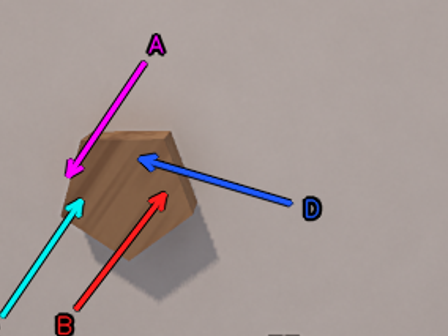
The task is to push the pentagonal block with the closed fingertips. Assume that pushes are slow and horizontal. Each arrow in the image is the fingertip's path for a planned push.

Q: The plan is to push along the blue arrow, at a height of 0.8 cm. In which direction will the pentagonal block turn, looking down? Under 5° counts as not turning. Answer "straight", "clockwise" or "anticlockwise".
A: anticlockwise

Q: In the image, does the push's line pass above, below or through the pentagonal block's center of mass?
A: Above it

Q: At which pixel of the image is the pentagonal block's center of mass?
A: [129, 189]

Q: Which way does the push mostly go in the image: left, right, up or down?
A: left
